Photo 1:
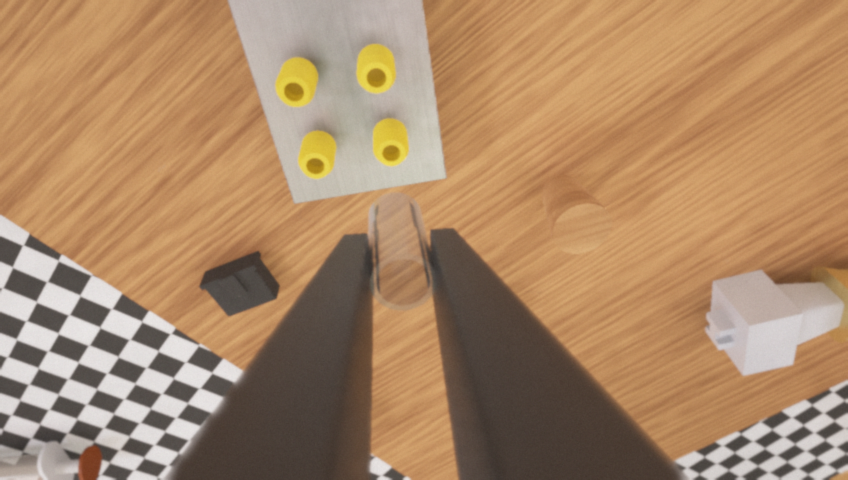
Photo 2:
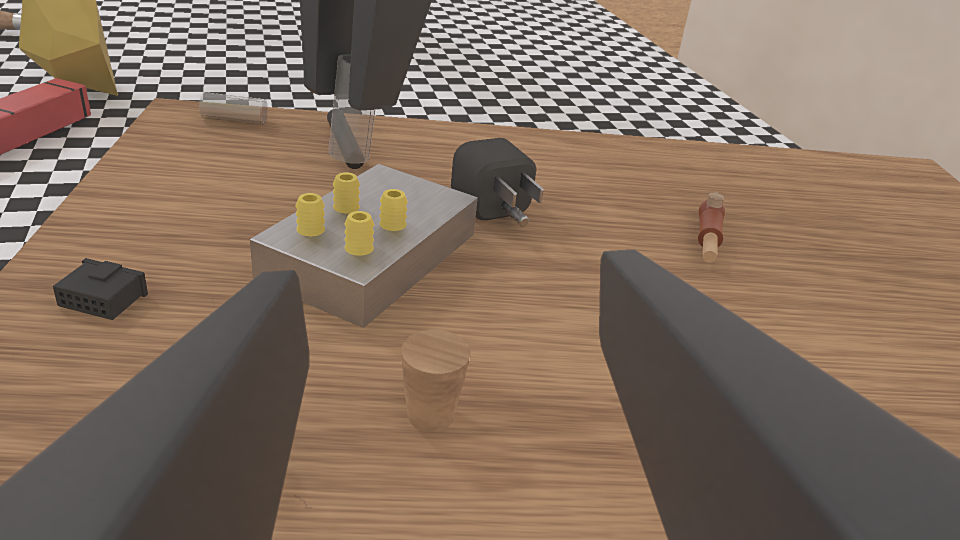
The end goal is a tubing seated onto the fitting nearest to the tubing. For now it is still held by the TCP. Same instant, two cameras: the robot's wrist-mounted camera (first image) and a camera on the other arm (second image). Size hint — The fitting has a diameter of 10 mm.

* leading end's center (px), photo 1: (395, 216)
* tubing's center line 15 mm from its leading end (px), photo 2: (353, 110)
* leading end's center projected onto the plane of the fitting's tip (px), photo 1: (391, 170)

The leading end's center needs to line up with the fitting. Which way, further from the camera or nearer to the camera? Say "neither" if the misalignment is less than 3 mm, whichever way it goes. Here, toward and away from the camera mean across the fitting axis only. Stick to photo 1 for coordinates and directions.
nearer

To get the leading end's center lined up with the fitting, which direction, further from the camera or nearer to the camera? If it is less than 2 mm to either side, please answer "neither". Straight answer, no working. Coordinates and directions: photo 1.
nearer
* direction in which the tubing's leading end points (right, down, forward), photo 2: [-0.19, 0.87, 0.46]
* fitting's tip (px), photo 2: (359, 216)

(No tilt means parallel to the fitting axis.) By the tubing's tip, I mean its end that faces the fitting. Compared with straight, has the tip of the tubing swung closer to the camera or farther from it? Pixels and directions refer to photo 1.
farther
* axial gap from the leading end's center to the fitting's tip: 24 mm
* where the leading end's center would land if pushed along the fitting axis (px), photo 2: (348, 221)
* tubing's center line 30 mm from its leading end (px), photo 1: (403, 281)
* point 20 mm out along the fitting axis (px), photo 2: (360, 163)
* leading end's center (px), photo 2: (348, 156)
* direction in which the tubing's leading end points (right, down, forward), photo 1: [-0.10, -0.46, 0.88]
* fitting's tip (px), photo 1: (391, 153)
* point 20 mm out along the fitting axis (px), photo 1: (393, 189)

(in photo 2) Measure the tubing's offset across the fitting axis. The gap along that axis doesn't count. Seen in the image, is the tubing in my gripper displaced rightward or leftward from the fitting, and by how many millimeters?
Leftward, 4 mm

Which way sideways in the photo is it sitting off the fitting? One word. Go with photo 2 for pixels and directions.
left
